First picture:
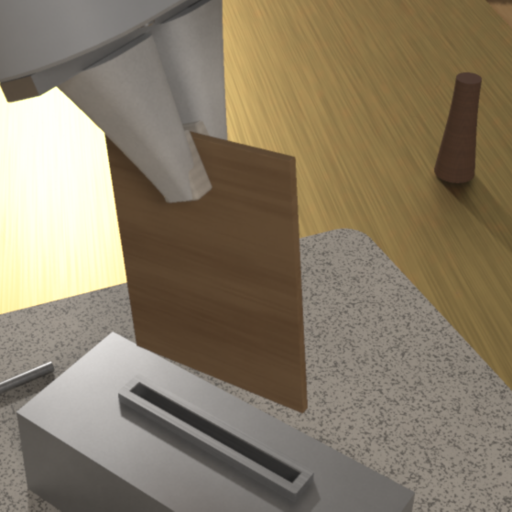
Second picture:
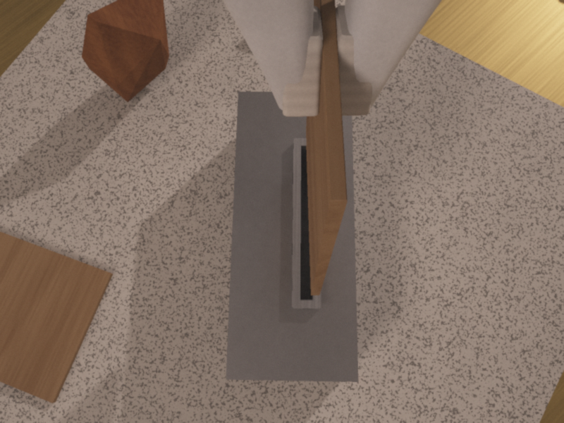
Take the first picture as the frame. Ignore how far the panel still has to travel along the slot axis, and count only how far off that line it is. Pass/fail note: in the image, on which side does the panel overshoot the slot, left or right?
Right
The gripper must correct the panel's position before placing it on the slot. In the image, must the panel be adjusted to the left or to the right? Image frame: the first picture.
To the left
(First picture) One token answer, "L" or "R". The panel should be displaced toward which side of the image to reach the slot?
L
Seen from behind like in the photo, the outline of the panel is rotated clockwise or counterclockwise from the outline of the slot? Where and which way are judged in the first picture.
counterclockwise
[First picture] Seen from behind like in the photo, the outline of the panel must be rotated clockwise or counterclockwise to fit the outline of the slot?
clockwise
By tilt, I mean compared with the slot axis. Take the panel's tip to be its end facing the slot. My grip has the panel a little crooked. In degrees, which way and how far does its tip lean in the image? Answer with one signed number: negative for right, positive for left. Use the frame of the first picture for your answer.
-5°
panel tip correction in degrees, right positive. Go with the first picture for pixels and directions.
-5
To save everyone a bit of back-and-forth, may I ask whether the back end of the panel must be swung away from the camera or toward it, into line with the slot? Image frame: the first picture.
Toward
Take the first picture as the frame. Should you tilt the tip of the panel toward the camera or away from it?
away
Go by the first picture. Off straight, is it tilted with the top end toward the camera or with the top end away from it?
Top away
